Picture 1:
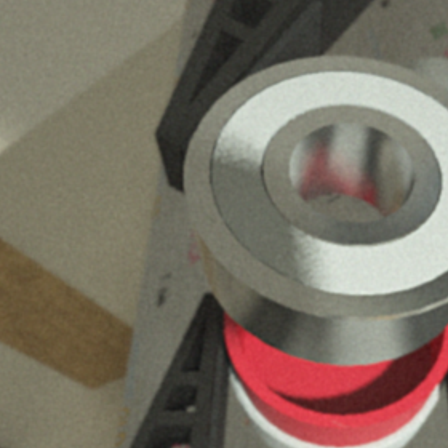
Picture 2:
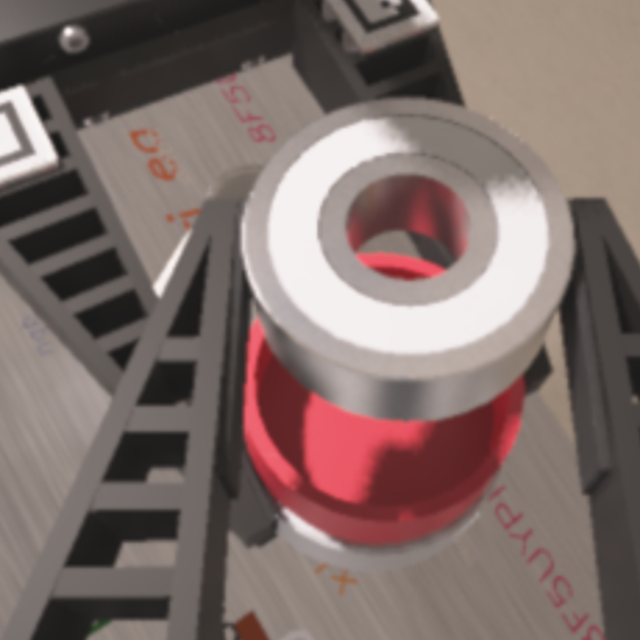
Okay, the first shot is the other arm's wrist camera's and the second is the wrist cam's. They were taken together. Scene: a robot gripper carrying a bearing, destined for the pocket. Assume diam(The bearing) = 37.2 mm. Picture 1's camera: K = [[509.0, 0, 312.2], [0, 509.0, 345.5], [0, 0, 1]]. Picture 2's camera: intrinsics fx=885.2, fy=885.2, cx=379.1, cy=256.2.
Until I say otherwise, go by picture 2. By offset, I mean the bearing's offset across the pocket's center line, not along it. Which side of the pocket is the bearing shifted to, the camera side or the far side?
The far side, 2 mm.
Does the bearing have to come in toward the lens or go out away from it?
in
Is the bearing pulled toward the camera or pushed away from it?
pushed
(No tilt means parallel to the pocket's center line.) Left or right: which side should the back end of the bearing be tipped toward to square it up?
Right
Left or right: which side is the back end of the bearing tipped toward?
Left
